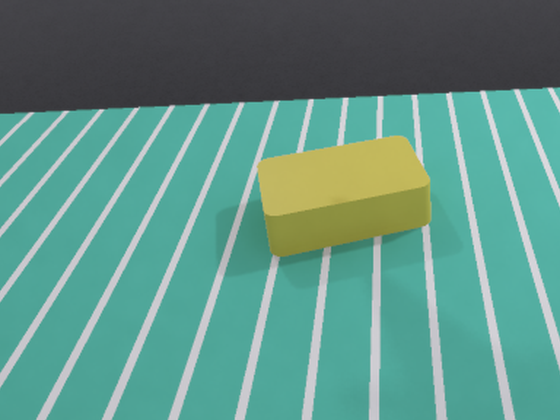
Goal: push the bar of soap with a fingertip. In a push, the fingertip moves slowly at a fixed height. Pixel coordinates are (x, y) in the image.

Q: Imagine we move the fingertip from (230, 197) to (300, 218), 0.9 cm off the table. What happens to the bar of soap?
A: It slides, and turns counterclockwise by about 20° (seen from above).
